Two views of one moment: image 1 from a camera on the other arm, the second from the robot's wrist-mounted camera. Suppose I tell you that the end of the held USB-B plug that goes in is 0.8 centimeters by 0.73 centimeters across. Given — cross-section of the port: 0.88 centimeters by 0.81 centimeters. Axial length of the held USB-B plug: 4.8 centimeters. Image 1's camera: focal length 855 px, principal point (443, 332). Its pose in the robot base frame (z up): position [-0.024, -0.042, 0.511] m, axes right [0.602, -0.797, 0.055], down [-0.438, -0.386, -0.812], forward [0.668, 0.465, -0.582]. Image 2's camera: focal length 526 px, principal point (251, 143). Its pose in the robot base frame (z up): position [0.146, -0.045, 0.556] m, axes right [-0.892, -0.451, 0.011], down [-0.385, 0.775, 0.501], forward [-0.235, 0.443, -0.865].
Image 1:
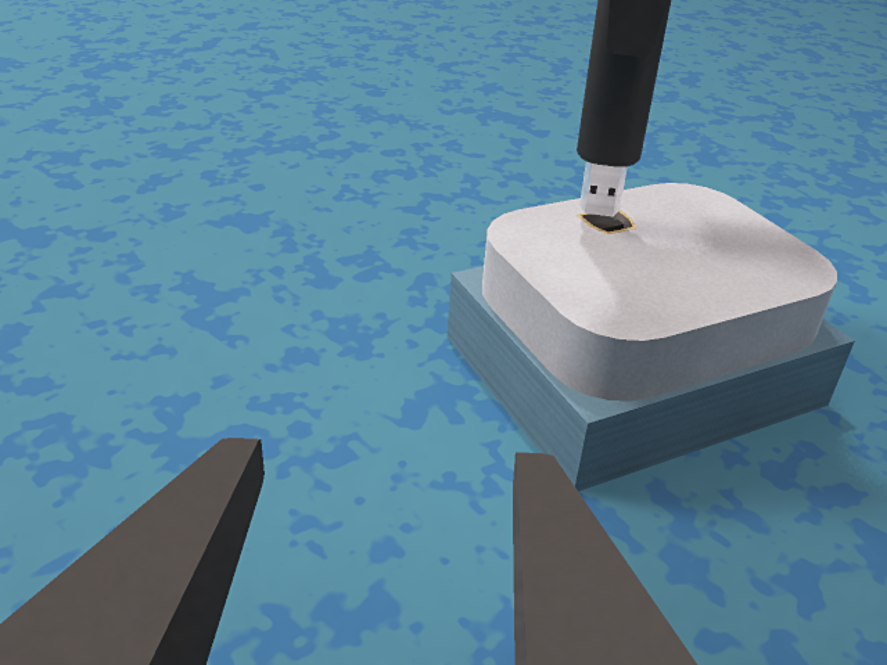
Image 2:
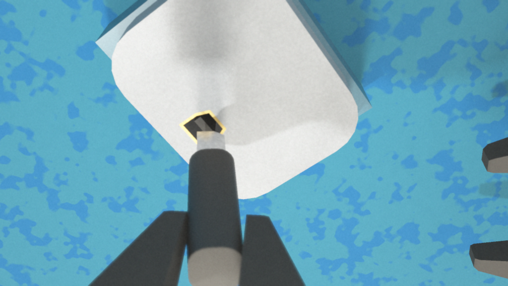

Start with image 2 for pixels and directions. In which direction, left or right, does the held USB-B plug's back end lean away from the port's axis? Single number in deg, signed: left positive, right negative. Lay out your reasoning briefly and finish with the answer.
Tip at (210, 143)
30 mm back along its center line: (213, 212)
If it were straight, that would be at (203, 211)
The difference has a component of 10.1 px right
At about 4.52 px/mm, that's 10.1 / 4.52 = 2.2 mm
Its back end leans asin(2.2 / 30) = 4° that way, so its tip points left
Final answer: -4
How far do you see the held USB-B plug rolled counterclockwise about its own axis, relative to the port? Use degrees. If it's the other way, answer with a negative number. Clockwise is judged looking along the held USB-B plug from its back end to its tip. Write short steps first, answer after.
Across its tip, its midline runs from (197, 144) to (224, 143)
Matched to the port, that would run from (200, 150) to (221, 136)
So it's rolled about 38° clockwise
Final answer: -38
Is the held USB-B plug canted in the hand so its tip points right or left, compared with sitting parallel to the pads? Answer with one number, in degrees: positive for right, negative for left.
-8
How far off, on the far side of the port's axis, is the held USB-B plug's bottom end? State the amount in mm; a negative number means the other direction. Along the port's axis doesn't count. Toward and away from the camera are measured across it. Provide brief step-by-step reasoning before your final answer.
Image 2: tip at (210, 143), port at (204, 128)
Image 1: tip at (599, 206), port at (609, 220)
Let g be the gap along the axis, d the offset away from image 2's camera, and s the offset to the right in image 2
s ≈ 2.2 mm
In image 2 it looks 3.8 mm out along the axis: 0.48 g + 0.88 d - 0.01 s = 3.8
In image 1 it looks 2.5 mm out along the axis: 0.89 g + 0.04 d - 0.45 s = 2.5
Solving: g = 3.8 mm, d = 2.3 mm
Final answer: +2.3
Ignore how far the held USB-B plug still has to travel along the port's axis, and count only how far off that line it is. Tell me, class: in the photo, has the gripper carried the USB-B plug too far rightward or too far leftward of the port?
It has carried it too far rightward.
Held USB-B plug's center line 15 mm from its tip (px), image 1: (610, 138)
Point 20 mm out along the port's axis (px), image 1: (626, 128)
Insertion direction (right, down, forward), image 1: [-0.05, 0.81, 0.58]
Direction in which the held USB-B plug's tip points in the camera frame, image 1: [-0.03, 0.77, 0.64]
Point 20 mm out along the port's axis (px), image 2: (199, 168)
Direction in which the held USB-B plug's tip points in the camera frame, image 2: [-0.08, -0.51, 0.86]
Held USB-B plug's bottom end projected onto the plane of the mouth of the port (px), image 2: (211, 136)
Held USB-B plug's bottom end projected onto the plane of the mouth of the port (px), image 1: (596, 223)
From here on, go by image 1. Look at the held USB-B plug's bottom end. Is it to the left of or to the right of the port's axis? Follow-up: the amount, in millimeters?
2.4 mm left
